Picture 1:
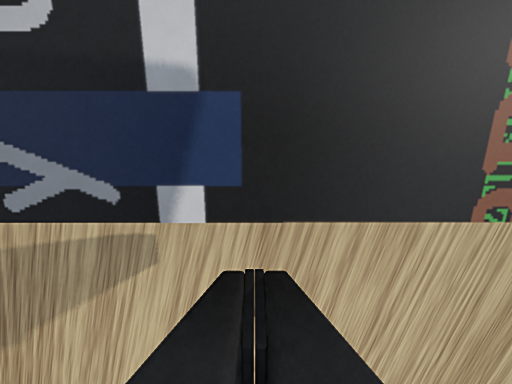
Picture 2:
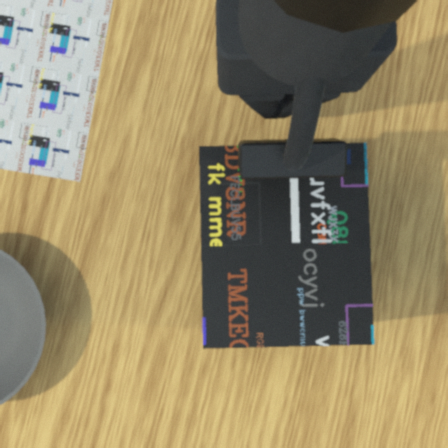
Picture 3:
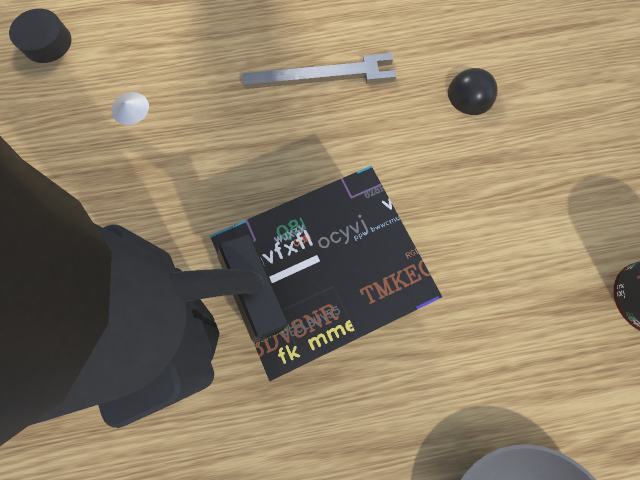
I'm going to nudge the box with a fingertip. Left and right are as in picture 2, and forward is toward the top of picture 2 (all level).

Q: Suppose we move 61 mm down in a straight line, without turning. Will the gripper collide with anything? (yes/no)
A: yes
